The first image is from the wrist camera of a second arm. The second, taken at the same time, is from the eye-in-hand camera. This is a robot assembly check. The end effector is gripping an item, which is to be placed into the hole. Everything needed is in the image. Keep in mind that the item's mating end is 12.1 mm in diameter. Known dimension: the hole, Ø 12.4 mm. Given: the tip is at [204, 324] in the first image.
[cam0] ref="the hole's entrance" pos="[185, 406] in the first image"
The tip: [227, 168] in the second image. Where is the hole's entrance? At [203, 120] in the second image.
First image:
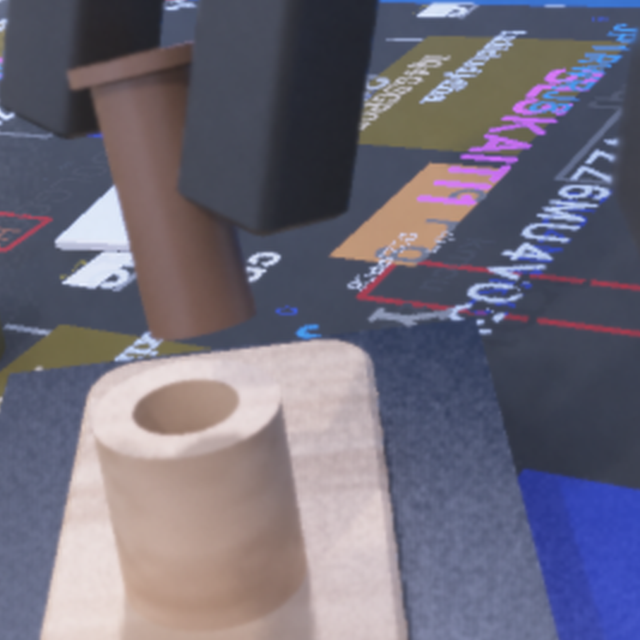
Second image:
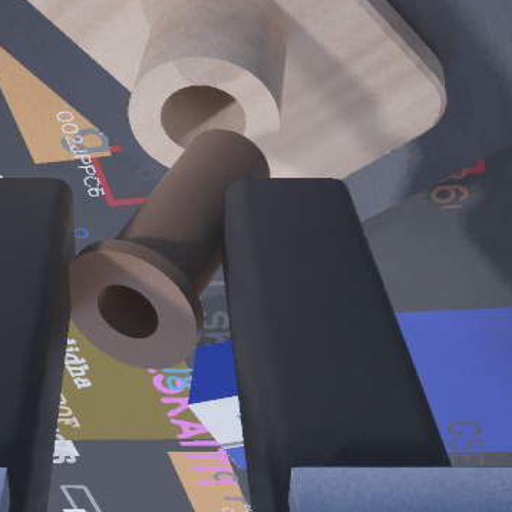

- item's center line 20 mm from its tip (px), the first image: [161, 147]
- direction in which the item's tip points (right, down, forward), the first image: [0.24, 0.97, 0.00]
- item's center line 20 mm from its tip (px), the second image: [166, 255]
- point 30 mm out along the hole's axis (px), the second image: [173, 275]
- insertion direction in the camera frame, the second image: [0.16, -0.68, 0.72]
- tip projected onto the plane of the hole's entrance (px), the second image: [235, 117]
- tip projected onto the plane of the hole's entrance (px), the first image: [219, 413]

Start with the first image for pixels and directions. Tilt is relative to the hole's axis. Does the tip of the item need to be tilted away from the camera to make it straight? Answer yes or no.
yes

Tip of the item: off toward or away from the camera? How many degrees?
Toward, 17°

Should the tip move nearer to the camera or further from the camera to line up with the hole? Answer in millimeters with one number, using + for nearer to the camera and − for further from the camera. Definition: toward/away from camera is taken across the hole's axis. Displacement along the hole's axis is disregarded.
-2.9

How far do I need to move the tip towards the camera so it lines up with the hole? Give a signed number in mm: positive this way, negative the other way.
-2.9

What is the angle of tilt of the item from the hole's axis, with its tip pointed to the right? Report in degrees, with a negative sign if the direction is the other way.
4

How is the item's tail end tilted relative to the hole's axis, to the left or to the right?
left
